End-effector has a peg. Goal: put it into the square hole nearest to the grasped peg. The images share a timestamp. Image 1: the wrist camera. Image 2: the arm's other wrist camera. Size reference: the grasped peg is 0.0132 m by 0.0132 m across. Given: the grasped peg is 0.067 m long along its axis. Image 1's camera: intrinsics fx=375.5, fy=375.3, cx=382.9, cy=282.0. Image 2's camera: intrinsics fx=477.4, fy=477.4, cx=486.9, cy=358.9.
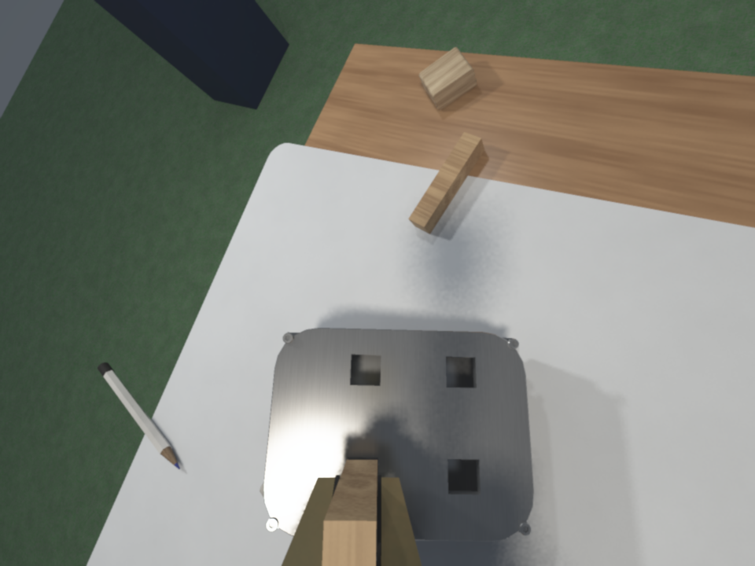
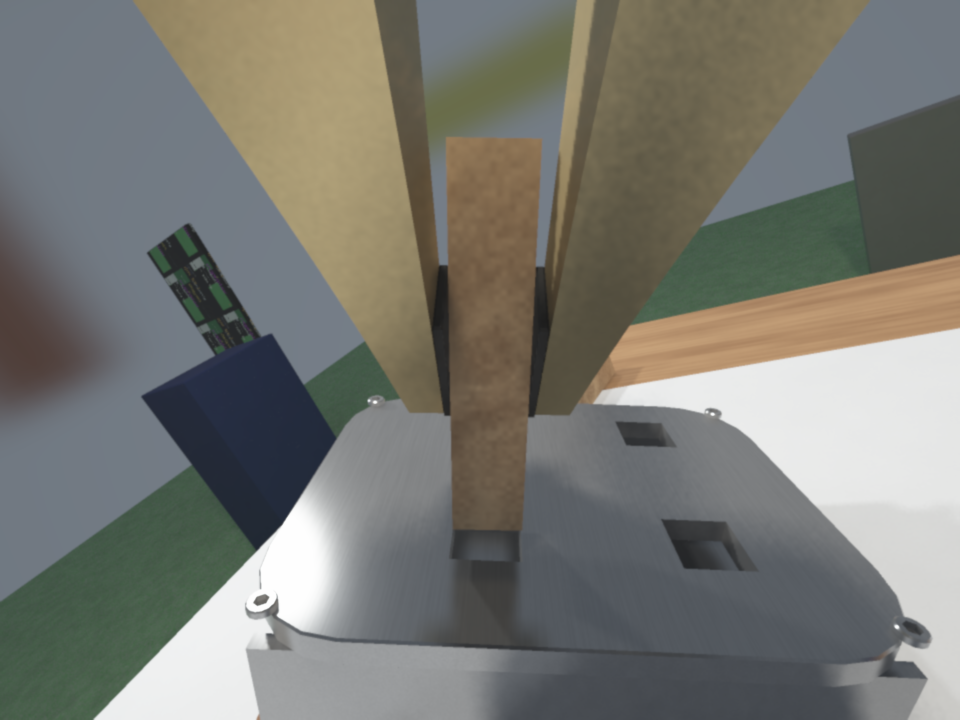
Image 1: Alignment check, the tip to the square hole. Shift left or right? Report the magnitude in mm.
0.0 mm
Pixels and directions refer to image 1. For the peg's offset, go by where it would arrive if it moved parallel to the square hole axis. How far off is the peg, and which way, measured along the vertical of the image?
0.7 mm toward the top
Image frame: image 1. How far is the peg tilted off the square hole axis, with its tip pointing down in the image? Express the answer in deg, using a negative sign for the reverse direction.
-1
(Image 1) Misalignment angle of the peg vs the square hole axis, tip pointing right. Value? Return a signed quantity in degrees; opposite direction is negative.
1
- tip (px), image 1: (361, 476)
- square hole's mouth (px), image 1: (362, 474)
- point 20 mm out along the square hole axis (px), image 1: (360, 487)
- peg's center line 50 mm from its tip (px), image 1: (353, 523)
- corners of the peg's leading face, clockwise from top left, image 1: (346, 459), (377, 459), (377, 493), (345, 493)
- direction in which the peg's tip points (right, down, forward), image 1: [-0.01, 0.23, 0.97]
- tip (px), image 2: (487, 507)
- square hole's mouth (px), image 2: (486, 534)
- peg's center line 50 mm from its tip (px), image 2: (491, 256)
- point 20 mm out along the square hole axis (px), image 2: (489, 449)
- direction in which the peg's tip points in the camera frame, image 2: [-0.01, 0.93, 0.37]
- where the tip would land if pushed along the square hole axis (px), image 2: (486, 532)
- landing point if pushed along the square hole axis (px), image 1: (362, 473)
